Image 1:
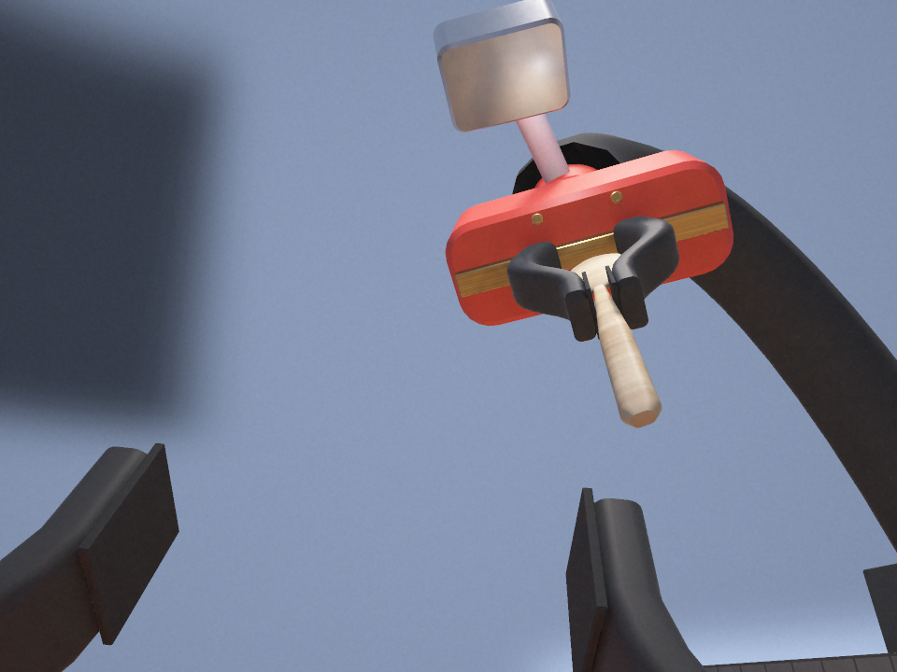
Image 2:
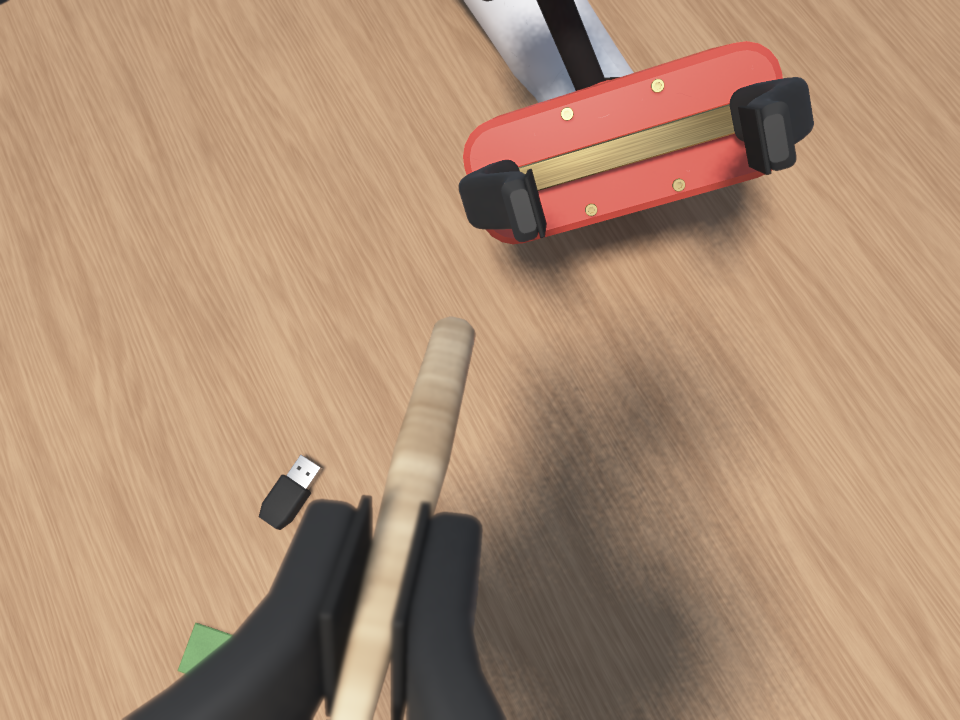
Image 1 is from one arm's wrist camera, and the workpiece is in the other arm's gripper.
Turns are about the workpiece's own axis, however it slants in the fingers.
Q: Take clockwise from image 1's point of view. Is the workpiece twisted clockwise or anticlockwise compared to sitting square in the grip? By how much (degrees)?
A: 9 deg anticlockwise
